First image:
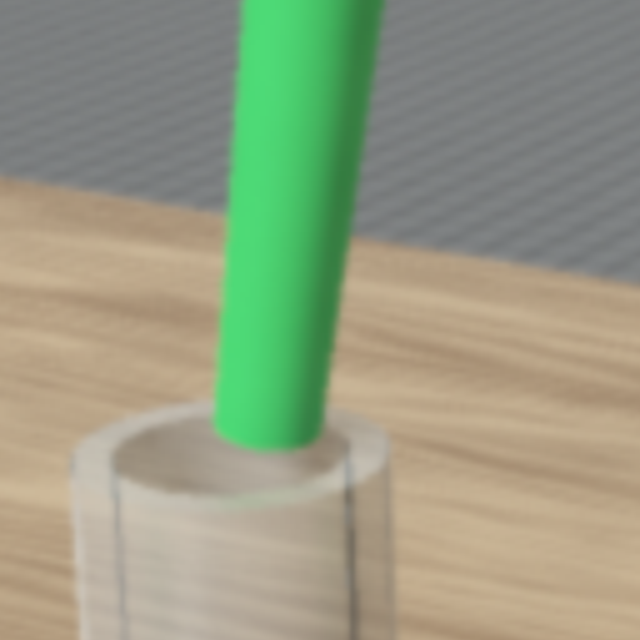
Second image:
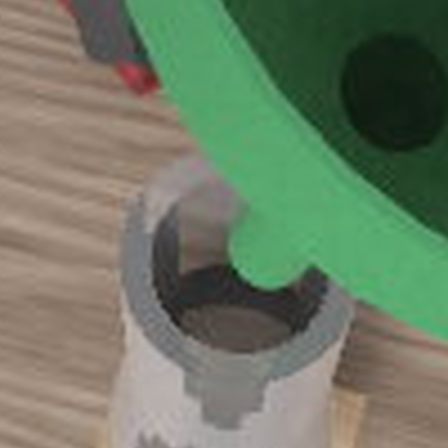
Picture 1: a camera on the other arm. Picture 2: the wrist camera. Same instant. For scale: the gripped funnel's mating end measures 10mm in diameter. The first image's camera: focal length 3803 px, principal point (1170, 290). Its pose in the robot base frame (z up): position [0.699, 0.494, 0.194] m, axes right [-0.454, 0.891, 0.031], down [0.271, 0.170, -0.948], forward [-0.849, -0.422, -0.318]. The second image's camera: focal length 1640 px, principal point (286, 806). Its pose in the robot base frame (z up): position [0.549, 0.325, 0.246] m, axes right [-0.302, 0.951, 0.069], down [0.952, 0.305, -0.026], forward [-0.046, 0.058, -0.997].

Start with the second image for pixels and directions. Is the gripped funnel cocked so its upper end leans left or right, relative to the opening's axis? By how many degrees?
Right, 10.7°
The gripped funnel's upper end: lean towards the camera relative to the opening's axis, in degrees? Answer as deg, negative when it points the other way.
2.9
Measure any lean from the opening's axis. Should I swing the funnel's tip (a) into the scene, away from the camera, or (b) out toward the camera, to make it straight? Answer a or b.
b
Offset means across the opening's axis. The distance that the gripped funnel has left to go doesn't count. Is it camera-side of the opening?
No.
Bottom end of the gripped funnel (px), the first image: (268, 425)
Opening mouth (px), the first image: (231, 452)
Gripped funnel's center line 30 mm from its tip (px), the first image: (308, 53)
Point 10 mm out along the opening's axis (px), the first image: (225, 325)
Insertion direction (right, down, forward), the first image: [-0.03, 0.95, 0.32]
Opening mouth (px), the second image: (241, 264)
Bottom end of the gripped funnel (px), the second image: (268, 245)
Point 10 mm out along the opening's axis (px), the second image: (246, 224)
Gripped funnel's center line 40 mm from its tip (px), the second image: (400, 87)
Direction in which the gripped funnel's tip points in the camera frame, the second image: [-0.24, -0.05, 0.97]
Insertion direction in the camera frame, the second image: [-0.07, 0.03, 1.00]
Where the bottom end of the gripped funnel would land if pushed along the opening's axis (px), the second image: (267, 253)
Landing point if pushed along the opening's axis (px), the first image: (269, 450)
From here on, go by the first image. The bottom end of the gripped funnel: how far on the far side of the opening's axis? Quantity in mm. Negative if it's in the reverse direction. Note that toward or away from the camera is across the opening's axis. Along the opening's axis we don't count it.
0.0
